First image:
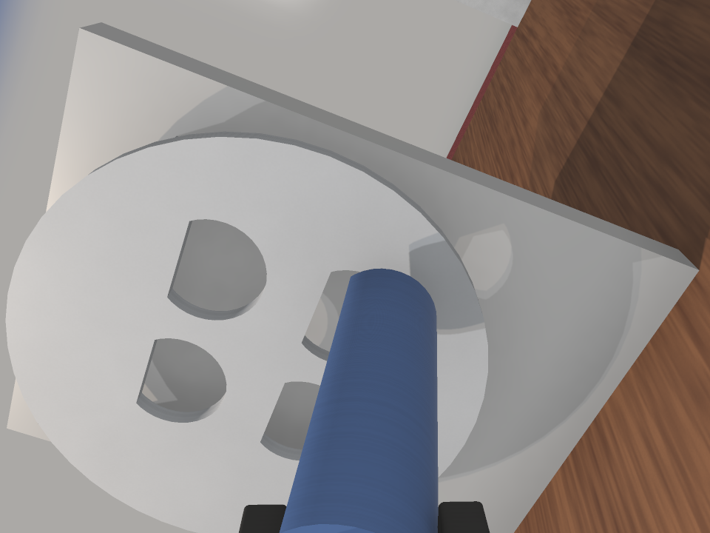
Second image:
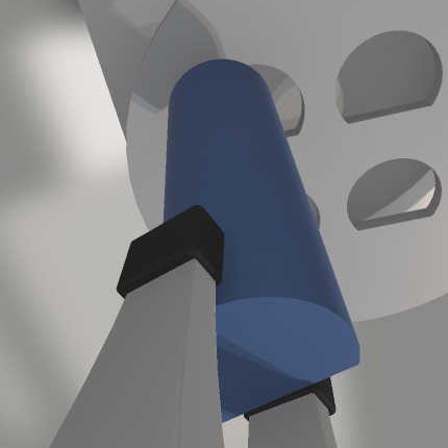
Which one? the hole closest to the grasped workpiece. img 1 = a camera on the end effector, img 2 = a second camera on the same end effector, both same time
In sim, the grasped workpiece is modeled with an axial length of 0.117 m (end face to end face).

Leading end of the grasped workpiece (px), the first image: [382, 317]
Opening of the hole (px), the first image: [346, 319]
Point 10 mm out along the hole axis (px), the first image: [345, 333]
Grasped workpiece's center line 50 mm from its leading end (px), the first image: [369, 399]
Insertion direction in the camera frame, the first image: [0.03, -0.44, 0.90]
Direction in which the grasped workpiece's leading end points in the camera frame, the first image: [0.11, -0.41, 0.91]
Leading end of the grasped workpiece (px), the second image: [220, 109]
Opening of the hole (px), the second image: [253, 115]
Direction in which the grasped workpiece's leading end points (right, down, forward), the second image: [-0.04, -0.58, 0.81]
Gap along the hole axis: 11 mm
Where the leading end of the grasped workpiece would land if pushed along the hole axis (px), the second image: [219, 99]
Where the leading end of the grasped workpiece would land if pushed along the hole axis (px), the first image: [381, 302]

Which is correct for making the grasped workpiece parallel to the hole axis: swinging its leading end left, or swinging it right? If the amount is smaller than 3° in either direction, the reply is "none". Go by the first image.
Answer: Left

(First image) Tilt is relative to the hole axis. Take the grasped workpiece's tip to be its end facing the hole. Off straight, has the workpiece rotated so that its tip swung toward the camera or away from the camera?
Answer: Away from the camera

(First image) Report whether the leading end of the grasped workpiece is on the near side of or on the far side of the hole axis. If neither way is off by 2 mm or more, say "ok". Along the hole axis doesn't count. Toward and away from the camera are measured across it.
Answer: Near side

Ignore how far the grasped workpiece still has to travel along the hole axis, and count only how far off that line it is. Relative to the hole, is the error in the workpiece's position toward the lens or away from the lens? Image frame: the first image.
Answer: Toward the lens

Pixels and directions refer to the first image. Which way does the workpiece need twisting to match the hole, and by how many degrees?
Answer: Clockwise, 22°

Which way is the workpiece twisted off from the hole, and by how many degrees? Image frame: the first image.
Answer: Counterclockwise, 22°

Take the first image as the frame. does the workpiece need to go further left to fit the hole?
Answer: yes

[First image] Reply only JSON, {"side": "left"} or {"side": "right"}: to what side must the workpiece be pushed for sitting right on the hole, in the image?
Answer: {"side": "left"}
